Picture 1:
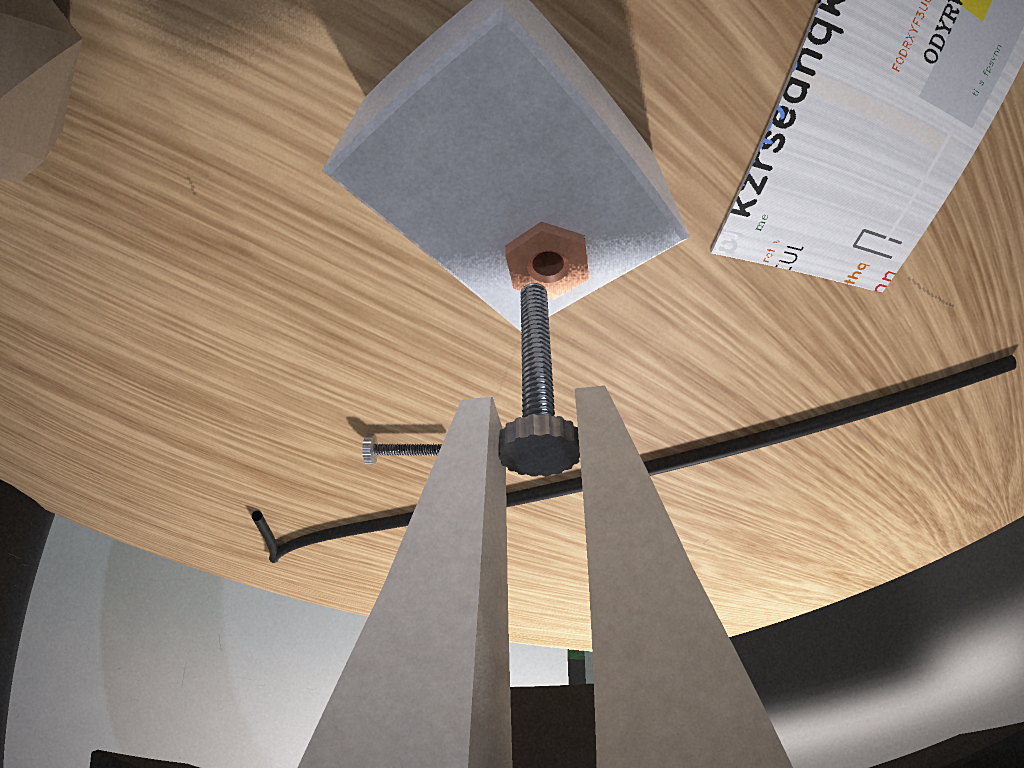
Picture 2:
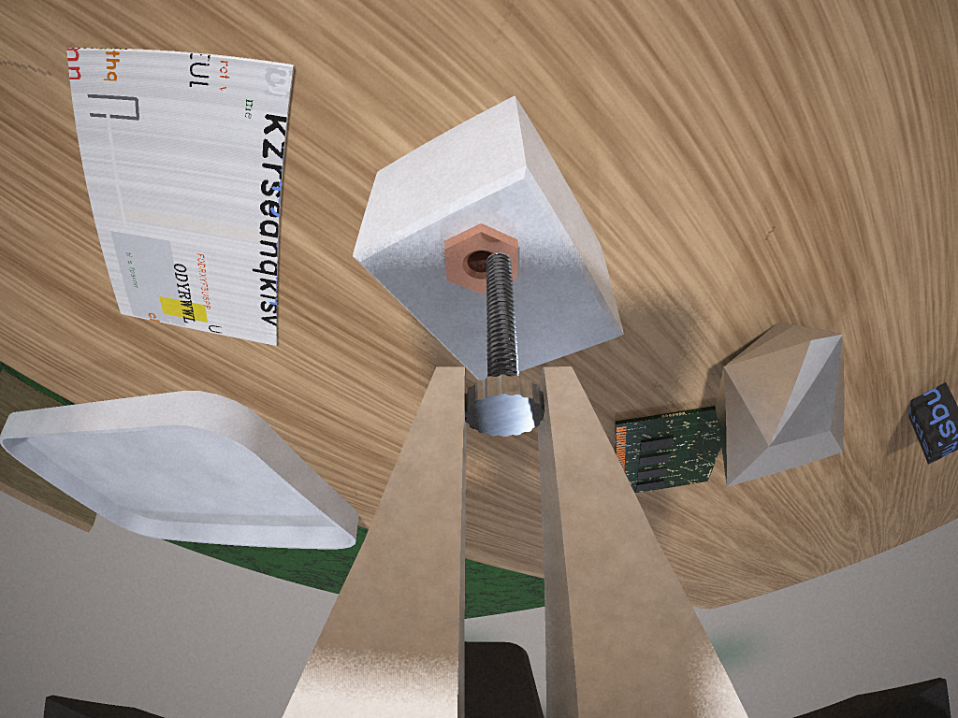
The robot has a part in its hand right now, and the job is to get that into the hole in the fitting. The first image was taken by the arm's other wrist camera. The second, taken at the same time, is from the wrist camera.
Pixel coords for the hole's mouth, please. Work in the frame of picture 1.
x=548, y=267
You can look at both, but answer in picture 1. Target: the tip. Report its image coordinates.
x=533, y=292
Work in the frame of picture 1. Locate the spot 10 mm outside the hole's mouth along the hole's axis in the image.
x=551, y=314
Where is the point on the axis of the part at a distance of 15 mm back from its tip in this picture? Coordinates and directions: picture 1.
x=536, y=371
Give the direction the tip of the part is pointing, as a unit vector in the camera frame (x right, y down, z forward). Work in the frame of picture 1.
[0.00, -0.79, 0.62]
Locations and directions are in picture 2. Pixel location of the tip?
x=498, y=261
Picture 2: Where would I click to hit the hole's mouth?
x=481, y=264
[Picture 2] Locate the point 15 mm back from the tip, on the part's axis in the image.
x=501, y=335
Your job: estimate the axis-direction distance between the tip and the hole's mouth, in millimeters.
2.2
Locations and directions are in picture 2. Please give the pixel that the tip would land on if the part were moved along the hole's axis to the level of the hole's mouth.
x=498, y=252
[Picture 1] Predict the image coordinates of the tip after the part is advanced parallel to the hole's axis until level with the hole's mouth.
x=533, y=282
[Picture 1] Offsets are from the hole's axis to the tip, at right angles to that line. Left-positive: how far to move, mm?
-2.3 mm
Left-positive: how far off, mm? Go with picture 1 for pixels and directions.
2.3 mm
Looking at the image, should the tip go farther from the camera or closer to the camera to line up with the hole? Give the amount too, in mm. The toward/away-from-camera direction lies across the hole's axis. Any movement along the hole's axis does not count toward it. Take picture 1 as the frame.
2.8 mm closer
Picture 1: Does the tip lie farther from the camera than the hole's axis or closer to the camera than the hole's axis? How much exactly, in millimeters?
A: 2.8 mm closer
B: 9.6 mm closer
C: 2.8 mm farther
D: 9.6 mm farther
C
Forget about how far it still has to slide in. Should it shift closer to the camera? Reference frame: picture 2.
No
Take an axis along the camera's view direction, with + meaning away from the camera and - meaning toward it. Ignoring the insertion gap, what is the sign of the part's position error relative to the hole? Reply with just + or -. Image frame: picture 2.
-
